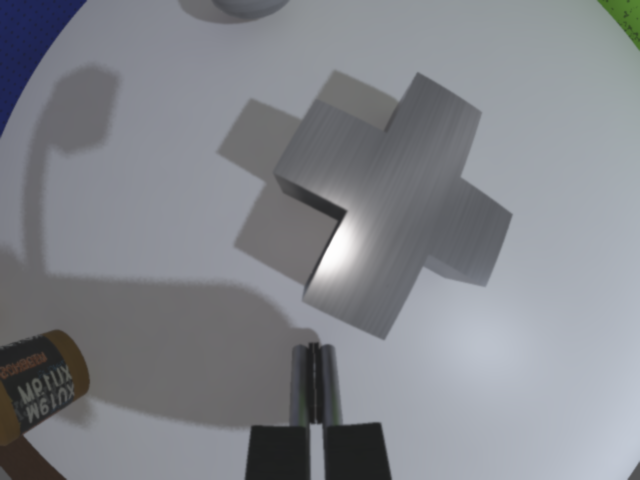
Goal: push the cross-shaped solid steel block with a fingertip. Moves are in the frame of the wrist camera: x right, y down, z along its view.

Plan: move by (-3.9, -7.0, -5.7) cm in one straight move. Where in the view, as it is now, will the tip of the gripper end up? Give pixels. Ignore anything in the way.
(136, 137)

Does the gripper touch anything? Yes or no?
No
